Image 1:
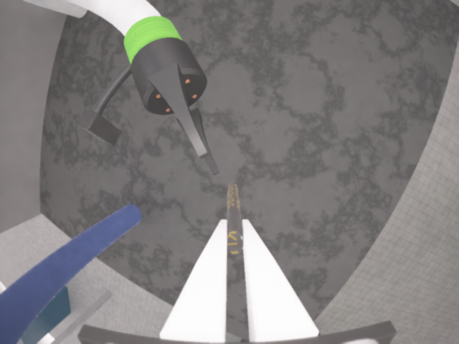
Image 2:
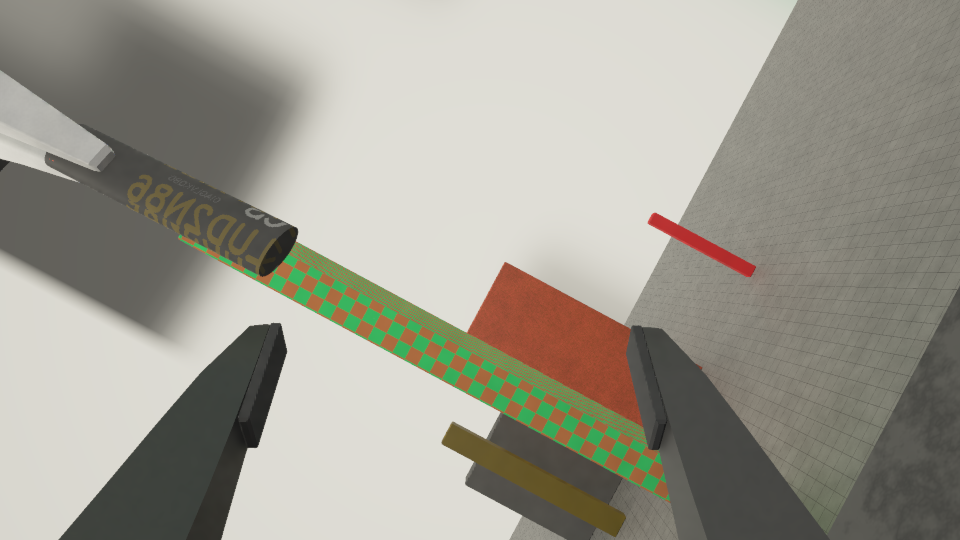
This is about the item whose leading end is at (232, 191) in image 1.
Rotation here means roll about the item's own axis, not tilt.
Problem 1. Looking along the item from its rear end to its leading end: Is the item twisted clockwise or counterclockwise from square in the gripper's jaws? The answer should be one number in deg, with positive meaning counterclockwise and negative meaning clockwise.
6
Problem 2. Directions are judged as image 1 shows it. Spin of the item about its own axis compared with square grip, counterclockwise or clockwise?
Counterclockwise
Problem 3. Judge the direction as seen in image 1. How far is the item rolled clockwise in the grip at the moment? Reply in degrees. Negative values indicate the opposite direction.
-6
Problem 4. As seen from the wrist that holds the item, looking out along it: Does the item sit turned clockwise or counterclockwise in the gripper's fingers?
Counterclockwise
